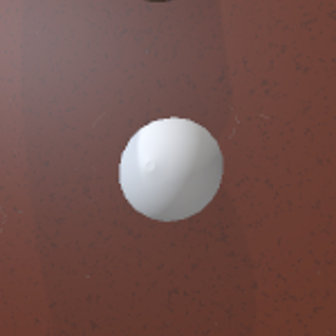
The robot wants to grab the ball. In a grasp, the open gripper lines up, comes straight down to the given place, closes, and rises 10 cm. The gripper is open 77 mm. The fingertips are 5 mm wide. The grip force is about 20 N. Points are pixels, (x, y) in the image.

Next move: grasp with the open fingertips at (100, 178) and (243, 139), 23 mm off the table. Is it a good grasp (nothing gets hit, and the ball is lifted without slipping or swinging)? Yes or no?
Yes
